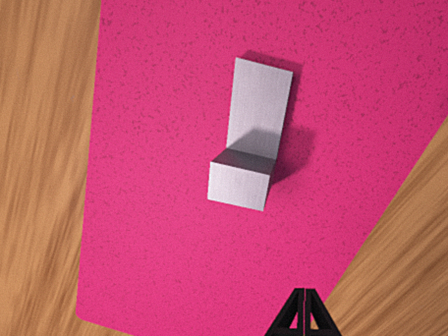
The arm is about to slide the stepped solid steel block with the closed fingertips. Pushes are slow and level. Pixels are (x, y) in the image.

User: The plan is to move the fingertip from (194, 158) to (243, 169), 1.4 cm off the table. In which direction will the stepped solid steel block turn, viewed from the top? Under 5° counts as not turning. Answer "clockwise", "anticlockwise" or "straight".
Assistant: anticlockwise
